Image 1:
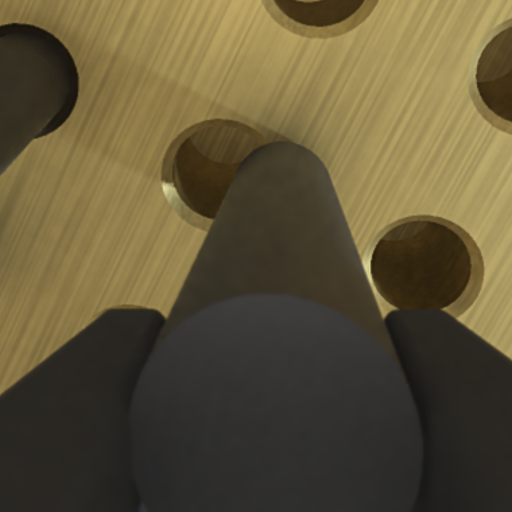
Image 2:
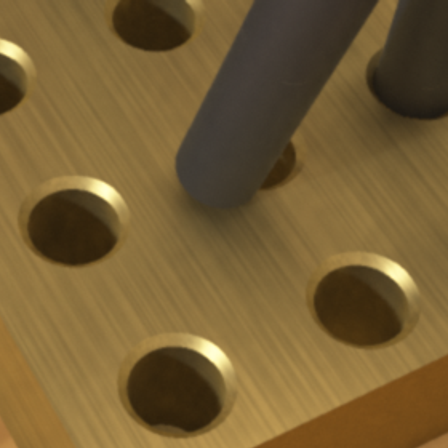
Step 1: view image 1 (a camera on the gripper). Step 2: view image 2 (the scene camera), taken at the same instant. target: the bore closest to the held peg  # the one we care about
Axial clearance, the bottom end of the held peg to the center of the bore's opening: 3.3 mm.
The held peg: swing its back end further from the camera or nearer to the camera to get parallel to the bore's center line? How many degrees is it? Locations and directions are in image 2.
3 deg further

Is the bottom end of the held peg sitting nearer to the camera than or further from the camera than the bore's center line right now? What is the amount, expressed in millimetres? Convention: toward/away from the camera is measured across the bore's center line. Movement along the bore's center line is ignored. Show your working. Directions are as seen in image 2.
Image 2: tip at (218, 169), bore at (252, 147)
Image 1: tip at (282, 191), bore at (220, 176)
Let g be the gap along the axis, d the offset away from image 2's camera, and s the offset to the right in image 2
s ≈ -6.4 mm
In image 2 it looks -5.9 mm out along the axis: 0.64 g + 0.77 d + 0.01 s = -5.9
In image 1 it looks 12.2 mm across the axis (right is positive): -0.84 d - 0.54 s = 12.2
Solving: g = 3.4 mm, d = -10.4 mm
=> 10.4 mm nearer

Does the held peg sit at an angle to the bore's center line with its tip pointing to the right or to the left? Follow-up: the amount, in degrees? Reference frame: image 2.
12 deg left

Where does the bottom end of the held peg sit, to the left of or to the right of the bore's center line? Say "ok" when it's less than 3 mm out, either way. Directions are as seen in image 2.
Left

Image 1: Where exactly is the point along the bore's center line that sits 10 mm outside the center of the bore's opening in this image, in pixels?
(218, 195)

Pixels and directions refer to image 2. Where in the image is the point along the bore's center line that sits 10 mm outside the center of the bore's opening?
(259, 117)

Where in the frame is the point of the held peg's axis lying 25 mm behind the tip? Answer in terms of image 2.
(256, 102)

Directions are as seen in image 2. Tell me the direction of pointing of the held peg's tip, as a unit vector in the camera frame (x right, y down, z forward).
[-0.23, 0.39, 0.89]

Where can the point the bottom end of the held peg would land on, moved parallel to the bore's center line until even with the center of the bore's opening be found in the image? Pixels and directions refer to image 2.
(216, 179)

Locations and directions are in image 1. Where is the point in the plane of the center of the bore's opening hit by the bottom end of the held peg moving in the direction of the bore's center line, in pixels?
(282, 184)

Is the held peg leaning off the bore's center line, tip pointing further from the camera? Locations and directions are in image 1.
Yes

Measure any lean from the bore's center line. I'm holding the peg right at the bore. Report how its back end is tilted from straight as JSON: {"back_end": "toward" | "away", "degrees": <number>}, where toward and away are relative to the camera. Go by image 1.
{"back_end": "toward", "degrees": 12}
